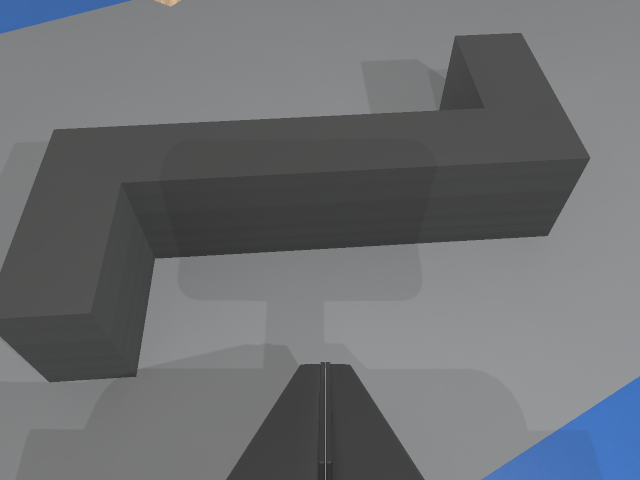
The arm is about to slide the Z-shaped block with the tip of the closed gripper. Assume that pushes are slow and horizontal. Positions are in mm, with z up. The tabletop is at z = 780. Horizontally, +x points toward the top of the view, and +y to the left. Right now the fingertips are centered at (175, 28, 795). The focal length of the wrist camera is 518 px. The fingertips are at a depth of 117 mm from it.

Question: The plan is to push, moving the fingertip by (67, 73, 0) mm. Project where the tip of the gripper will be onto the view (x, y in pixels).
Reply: (85, 165)

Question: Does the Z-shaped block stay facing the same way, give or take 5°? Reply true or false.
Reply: false
